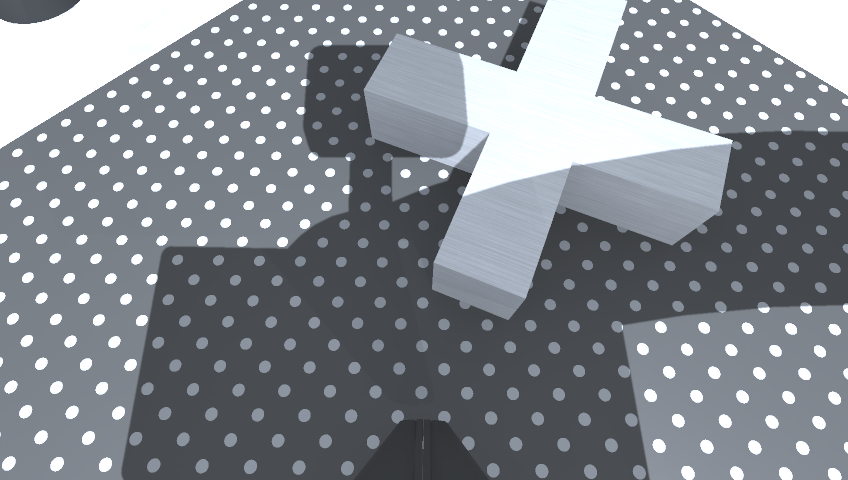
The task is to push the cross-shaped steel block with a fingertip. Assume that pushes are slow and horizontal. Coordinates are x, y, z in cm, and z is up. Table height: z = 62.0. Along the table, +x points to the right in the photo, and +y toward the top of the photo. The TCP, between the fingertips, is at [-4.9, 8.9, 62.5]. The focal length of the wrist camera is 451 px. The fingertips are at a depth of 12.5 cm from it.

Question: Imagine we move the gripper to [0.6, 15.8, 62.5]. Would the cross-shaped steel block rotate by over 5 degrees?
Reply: Yes.

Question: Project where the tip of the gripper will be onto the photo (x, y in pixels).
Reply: [586, 201]

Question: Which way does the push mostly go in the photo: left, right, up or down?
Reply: up

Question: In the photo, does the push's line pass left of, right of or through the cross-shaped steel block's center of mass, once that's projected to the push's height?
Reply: Right of it

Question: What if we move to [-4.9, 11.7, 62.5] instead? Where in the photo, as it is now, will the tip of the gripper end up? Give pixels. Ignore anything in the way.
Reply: [423, 324]

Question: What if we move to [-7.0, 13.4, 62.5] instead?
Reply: [357, 270]
